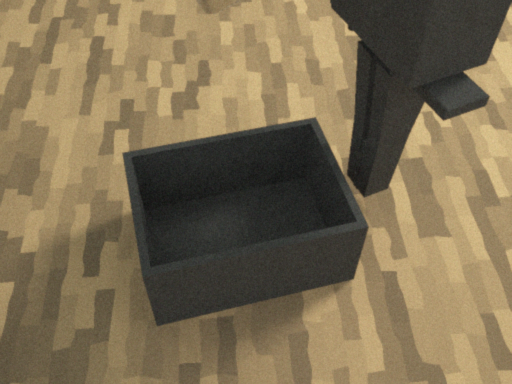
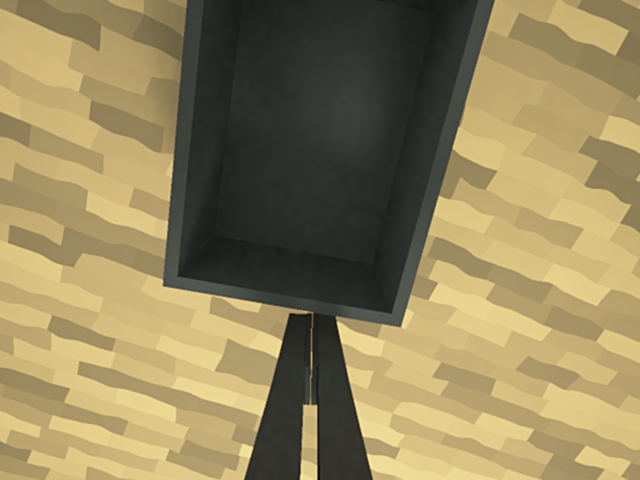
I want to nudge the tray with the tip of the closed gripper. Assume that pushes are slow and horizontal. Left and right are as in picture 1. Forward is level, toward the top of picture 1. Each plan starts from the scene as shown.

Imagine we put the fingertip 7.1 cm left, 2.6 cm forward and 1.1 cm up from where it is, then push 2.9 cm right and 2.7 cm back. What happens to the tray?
It slides, and turns clockwise by about 25° (seen from above).

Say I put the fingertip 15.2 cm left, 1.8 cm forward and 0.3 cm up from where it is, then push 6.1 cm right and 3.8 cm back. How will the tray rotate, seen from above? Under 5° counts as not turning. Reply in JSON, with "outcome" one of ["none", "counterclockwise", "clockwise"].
{"outcome": "counterclockwise"}

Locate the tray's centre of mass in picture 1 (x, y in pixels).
(240, 222)

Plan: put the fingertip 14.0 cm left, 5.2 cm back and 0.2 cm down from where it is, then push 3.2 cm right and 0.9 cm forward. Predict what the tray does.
It slides along with almost no turn.

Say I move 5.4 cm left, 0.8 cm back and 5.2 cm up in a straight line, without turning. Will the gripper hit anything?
Yes.

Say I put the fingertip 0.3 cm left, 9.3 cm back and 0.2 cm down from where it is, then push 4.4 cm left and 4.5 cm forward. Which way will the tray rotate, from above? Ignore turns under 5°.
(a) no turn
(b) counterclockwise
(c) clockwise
b
